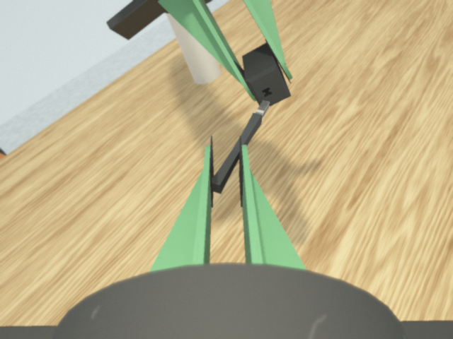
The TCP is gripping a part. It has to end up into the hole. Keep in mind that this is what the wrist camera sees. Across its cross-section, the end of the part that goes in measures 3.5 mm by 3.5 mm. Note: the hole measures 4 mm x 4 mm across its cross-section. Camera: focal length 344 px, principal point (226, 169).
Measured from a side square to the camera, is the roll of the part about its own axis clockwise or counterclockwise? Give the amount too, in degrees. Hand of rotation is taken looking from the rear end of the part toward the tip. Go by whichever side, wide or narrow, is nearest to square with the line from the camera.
Unclear from this view: somewhere between 10 degrees counterclockwise and 47 degrees counterclockwise. A closer look or another angle would help.

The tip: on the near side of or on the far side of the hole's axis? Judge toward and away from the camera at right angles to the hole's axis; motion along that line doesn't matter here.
far side

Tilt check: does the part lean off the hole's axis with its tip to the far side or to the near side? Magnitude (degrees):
6 degrees to the near side

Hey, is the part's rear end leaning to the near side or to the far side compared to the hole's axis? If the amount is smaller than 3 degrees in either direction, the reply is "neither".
far side

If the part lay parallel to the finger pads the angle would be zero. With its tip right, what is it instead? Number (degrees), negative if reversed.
25

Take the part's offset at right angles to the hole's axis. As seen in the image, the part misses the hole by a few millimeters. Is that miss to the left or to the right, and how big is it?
To the left, 2 mm

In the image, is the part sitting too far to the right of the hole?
No

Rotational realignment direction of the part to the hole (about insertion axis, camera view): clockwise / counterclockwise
counterclockwise

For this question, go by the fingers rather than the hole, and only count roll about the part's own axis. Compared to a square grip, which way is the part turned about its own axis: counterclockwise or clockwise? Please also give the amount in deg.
Unclear from this view: probably between 16 degrees clockwise and 21 degrees counterclockwise. A closer look or another angle would help.

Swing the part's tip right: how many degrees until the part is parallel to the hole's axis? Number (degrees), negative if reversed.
-28

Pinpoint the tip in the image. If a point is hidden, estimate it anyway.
(266, 103)

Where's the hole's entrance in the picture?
(267, 92)

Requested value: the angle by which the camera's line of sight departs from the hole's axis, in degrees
24

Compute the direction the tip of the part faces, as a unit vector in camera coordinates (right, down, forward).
[0.42, -0.70, 0.58]

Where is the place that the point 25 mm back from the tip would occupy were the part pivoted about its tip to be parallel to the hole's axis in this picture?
(272, 127)

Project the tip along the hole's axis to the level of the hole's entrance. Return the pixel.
(265, 99)

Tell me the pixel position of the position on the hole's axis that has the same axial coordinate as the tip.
(268, 96)
